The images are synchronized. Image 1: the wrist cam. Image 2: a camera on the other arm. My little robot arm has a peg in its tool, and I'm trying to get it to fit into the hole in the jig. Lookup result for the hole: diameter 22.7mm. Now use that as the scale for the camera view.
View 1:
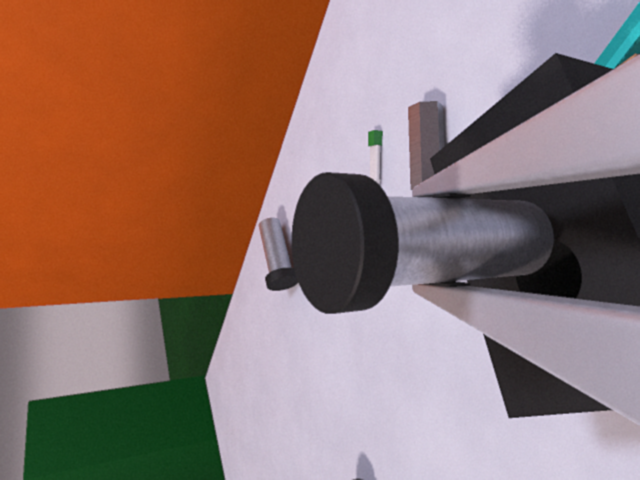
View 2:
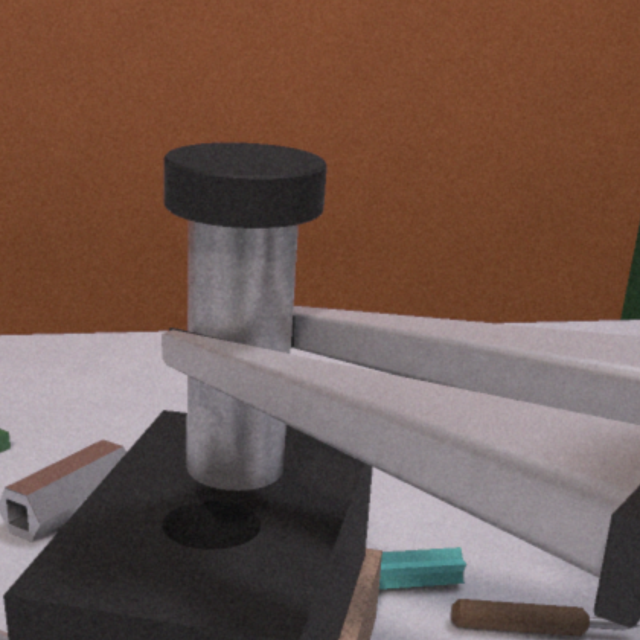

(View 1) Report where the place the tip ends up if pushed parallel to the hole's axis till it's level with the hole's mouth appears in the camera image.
(539, 237)

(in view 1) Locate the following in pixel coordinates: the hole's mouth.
(546, 275)

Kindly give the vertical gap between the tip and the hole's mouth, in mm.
9 mm

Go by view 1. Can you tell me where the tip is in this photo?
(518, 237)

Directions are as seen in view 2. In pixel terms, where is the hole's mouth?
(211, 524)

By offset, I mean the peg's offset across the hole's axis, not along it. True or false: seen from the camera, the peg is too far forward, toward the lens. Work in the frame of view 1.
False

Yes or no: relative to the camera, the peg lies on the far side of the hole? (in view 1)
Yes

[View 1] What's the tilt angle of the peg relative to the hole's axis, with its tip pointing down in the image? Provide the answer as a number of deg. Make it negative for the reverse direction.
-1

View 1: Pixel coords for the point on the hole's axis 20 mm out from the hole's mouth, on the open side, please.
(500, 278)

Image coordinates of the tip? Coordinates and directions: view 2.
(235, 467)

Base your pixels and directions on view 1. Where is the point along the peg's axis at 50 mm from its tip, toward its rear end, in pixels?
(387, 241)

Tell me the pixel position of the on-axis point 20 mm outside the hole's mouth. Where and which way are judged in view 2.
(211, 444)

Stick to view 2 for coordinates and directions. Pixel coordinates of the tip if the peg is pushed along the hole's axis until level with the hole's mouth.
(234, 503)

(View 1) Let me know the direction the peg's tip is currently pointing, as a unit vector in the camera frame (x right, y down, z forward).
[0.87, -0.02, 0.49]

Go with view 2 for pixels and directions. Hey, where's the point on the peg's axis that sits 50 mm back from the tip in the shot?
(242, 253)

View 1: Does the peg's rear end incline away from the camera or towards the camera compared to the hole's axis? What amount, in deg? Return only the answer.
towards, 2°

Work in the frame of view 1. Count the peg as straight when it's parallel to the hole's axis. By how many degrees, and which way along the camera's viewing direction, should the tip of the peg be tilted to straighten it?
2° toward the camera

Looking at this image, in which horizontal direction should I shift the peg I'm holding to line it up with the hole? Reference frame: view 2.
To the left.

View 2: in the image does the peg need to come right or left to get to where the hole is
left

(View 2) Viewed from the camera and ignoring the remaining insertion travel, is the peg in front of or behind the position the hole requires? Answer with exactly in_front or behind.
behind

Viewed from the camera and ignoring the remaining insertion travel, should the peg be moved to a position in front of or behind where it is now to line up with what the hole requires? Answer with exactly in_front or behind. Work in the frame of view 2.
in_front

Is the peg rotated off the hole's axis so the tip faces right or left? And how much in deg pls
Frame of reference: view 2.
left, 1°
